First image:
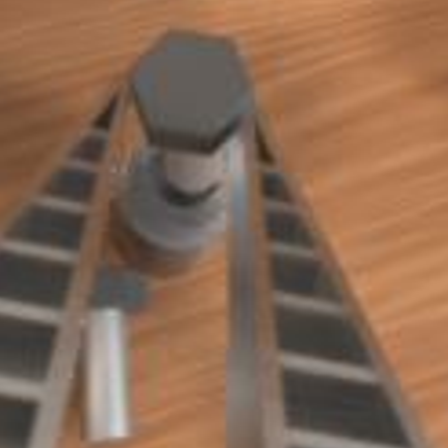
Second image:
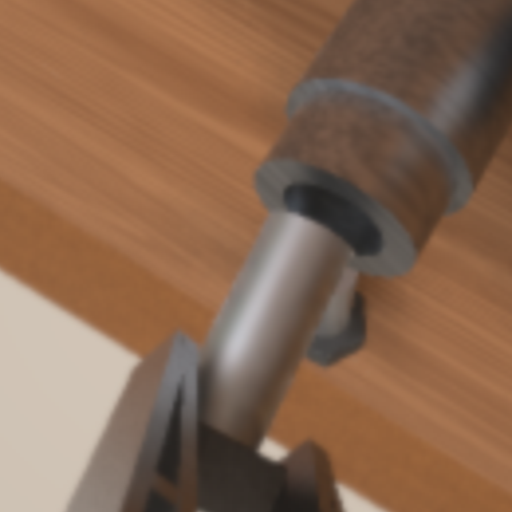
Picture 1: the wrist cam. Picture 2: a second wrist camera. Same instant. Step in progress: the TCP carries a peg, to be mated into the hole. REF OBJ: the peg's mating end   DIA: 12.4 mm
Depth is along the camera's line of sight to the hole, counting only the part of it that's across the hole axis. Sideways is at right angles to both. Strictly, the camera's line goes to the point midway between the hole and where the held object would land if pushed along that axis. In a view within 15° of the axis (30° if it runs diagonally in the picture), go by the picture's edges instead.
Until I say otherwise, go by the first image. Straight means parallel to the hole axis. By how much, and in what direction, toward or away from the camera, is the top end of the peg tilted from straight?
3.4° away from the camera
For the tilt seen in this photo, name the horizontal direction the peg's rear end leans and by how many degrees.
Left, 10.1°
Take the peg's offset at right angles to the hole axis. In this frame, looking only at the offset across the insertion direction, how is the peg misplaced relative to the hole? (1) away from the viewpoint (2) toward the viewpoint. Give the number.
1
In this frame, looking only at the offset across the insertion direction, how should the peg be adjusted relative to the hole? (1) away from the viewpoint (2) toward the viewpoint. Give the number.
2
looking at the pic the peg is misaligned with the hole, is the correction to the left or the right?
to the left
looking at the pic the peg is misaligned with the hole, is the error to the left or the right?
to the right
